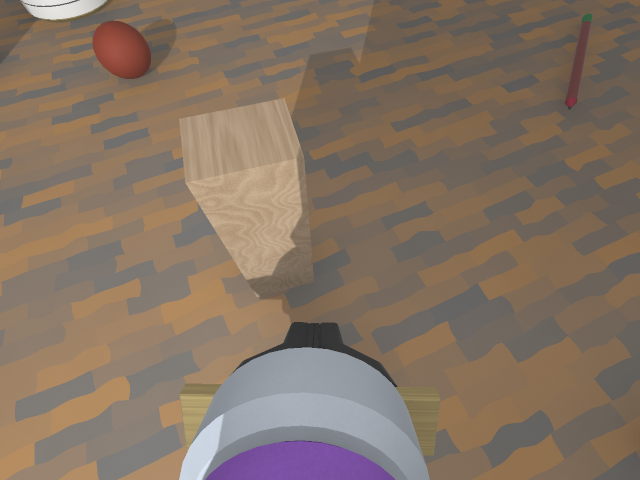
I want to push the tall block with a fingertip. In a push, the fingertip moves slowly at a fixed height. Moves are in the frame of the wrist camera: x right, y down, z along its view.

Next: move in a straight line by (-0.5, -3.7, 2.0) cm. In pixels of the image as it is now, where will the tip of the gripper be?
(306, 264)

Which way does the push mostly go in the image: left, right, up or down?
up

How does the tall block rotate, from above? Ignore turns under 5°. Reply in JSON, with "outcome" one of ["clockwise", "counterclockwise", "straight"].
{"outcome": "counterclockwise"}

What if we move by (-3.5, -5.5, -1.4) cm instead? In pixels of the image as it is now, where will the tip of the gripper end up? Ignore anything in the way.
(237, 231)

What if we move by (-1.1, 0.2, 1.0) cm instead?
(294, 338)

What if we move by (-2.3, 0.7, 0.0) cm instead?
(268, 354)

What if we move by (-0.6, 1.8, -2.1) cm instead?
(299, 397)

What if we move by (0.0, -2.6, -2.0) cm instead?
(313, 295)
